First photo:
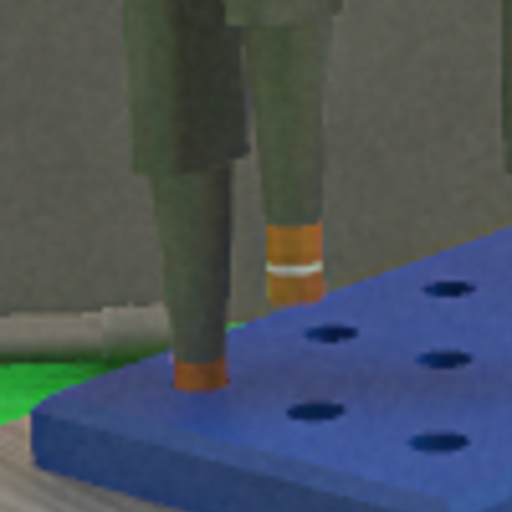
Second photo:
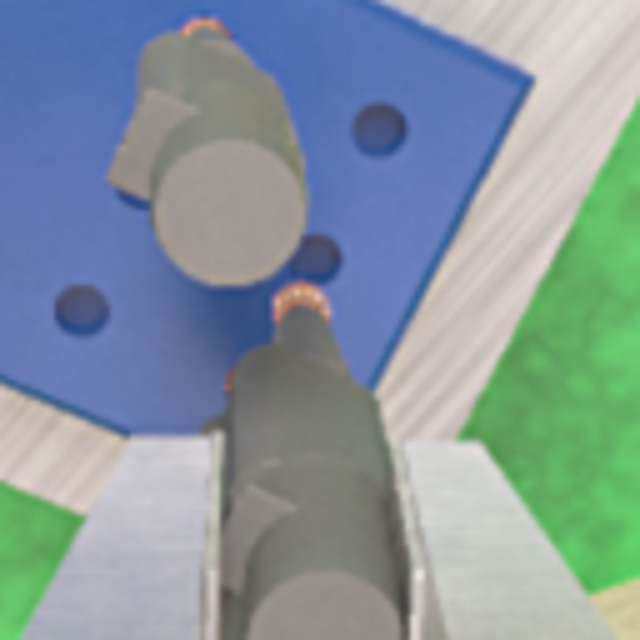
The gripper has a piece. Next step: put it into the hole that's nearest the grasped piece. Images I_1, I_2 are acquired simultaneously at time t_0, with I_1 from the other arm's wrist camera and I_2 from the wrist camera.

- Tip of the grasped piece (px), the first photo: (295, 299)
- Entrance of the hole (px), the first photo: (315, 411)
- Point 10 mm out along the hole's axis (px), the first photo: (312, 317)
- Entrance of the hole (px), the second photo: (314, 260)
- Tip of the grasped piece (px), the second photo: (301, 309)
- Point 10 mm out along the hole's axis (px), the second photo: (321, 284)
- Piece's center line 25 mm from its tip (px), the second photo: (306, 384)
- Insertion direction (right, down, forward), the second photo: [-0.08, -0.33, 0.94]
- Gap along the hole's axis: 1.12 cm
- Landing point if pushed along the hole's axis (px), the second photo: (294, 281)
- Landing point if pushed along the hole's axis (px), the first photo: (299, 403)
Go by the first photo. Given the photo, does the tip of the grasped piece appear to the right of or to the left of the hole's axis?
Left
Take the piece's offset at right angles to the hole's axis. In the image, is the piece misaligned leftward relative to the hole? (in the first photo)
Yes
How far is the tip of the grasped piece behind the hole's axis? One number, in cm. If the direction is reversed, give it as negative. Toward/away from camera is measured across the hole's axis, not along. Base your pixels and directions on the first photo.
0.28
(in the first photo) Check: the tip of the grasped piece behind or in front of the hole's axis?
Behind
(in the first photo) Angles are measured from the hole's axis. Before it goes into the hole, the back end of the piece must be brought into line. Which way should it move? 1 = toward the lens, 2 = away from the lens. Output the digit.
1
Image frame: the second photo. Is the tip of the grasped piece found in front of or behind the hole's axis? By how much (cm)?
Behind, 0.17 cm
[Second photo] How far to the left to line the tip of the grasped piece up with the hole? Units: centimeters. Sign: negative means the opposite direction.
-0.28
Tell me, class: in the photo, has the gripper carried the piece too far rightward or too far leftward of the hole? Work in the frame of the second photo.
It has carried it too far leftward.
